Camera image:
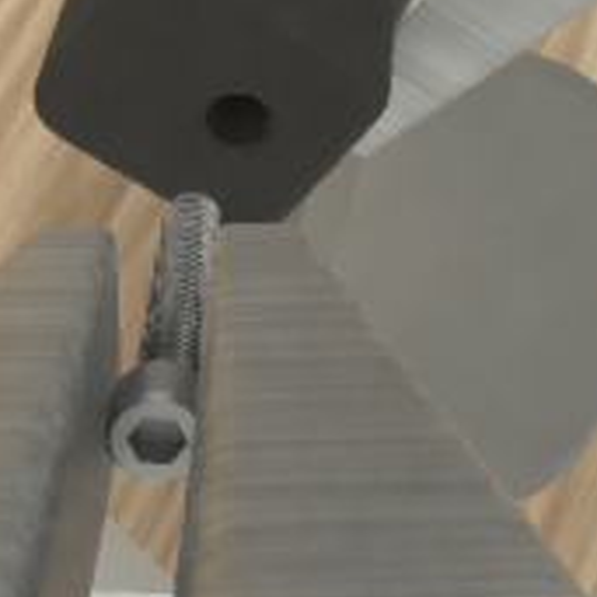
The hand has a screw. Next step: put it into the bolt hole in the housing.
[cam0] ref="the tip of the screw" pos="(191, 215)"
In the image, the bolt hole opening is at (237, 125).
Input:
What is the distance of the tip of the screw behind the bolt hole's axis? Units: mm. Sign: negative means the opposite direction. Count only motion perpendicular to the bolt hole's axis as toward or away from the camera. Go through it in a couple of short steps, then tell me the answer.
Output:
Tip at (191, 215), bolt hole at (237, 125)
Gap along the axis ≈ 3.9 mm
Pushed straight in, it lands at (201, 167)
Its miss has a component of 47.2 px away from the viewer
Scale that way ≈ 14.91 px/mm
Offset = 47.2 / 14.91 = 3.2 mm
So: 3.2
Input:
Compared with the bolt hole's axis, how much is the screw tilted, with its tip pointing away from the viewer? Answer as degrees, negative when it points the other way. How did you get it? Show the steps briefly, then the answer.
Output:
Tip at (191, 215)
10 mm back along its center line: (174, 331)
If it were straight, that would be at (162, 358)
The difference has a component of 25.7 px toward the viewer
At about 16.01 px/mm, that's 25.7 / 16.01 = 1.6 mm
Its back end leans asin(1.6 / 10) = 9° that way, so its tip points away from the viewer
So: 9
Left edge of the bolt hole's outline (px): (204, 120)
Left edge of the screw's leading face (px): (163, 211)
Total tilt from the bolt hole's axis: 9°
